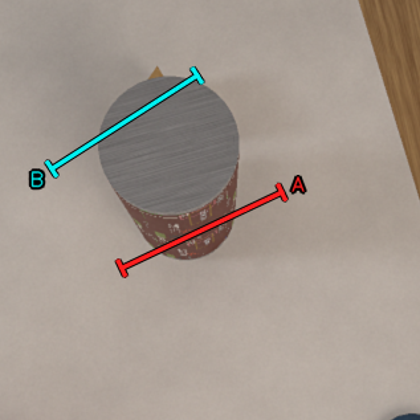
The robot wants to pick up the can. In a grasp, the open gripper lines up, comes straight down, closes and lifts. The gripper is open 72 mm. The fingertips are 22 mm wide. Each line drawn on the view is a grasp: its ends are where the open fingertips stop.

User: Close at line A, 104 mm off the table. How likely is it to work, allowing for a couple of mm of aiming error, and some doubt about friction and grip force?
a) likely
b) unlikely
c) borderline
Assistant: b
